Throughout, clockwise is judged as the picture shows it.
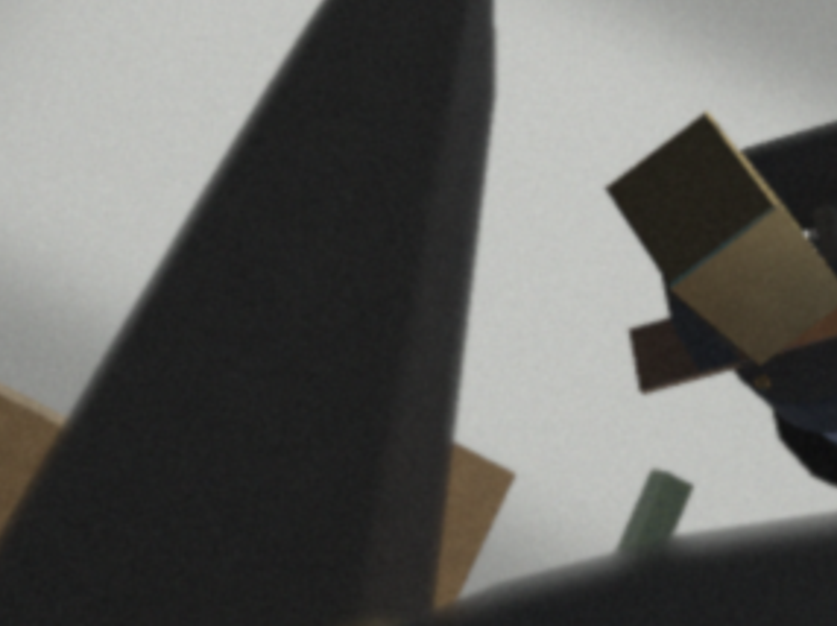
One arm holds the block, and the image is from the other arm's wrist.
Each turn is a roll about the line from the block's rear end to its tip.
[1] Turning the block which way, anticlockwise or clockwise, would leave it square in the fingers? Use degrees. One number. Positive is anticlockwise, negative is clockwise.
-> -21
